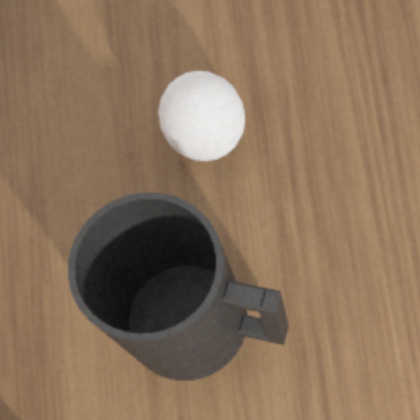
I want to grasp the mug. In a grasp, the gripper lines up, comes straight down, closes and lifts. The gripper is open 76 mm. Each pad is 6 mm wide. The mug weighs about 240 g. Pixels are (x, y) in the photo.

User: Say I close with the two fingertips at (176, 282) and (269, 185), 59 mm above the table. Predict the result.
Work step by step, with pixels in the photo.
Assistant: Way in: clear.
The fingers overlap it by 43 mm from their tips.
Width at the pads: 3 mm
Once gripped, the pads press on it head-on.
Weight: about 240 g
Center of mass: (181, 302), 34 mm horizontally from the middle of where it's gripped
The pads can hold that.
Answer: It's held firmly, and lifts cleanly.
